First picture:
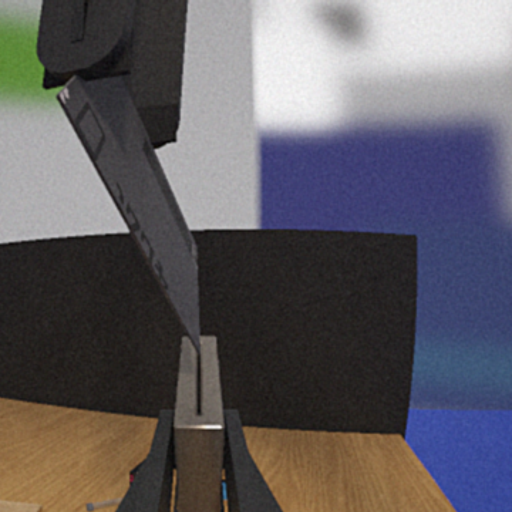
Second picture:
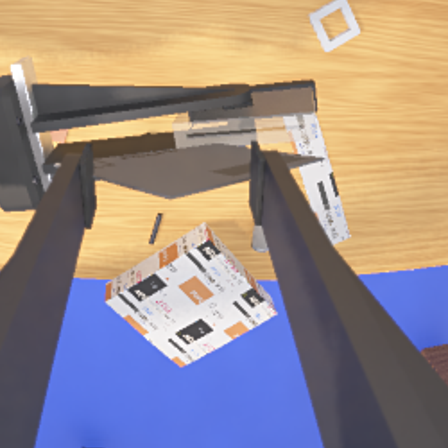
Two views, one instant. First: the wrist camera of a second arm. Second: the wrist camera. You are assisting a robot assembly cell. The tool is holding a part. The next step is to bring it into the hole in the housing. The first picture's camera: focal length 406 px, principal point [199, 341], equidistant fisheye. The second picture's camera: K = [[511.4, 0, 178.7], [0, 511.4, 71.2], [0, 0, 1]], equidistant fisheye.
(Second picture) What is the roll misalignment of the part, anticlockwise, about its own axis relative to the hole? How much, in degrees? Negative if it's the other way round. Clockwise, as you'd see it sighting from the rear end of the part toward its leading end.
-3.2
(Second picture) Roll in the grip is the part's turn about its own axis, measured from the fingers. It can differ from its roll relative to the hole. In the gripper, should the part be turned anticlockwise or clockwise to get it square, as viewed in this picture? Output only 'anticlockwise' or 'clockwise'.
anticlockwise
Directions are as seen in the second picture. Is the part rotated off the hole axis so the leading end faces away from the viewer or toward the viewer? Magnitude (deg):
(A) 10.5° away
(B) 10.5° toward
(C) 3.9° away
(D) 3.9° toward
A
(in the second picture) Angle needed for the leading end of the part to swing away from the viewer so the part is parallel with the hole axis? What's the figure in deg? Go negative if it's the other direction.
-10.5
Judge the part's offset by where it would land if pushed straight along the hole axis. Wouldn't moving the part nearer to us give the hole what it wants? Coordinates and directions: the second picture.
No
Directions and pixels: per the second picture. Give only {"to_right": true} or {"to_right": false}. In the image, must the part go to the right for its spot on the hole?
{"to_right": false}
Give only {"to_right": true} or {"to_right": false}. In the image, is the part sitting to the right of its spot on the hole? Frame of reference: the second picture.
{"to_right": true}
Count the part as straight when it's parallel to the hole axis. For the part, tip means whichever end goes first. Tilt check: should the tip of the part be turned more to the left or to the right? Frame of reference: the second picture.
left
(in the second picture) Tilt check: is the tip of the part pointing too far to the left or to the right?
right
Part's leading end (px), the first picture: [197, 293]
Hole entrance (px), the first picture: [199, 371]
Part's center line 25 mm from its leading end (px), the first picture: [172, 241]
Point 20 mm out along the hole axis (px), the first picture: [199, 317]
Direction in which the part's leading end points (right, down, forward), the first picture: [0.31, 0.58, 0.75]
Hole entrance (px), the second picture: [243, 132]
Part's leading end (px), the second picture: [267, 151]
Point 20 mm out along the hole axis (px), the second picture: [238, 150]
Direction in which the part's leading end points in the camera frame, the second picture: [0.68, 0.02, 0.73]
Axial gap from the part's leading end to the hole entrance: 24.6 mm
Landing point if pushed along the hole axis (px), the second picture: [271, 128]
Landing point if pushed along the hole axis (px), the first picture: [197, 356]
